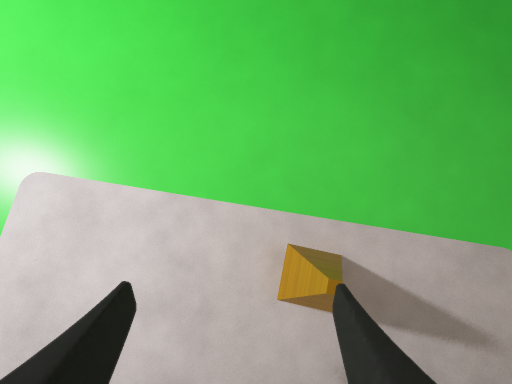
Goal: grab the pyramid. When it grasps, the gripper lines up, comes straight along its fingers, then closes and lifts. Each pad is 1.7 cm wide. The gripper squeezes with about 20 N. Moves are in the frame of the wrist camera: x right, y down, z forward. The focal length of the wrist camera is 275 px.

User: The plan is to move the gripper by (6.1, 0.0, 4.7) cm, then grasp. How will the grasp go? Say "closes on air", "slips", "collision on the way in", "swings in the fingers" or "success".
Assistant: success

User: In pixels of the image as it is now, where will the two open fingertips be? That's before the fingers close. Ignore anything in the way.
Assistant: (266, 265) and (411, 267)

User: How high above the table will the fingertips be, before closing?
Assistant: 3.3 cm
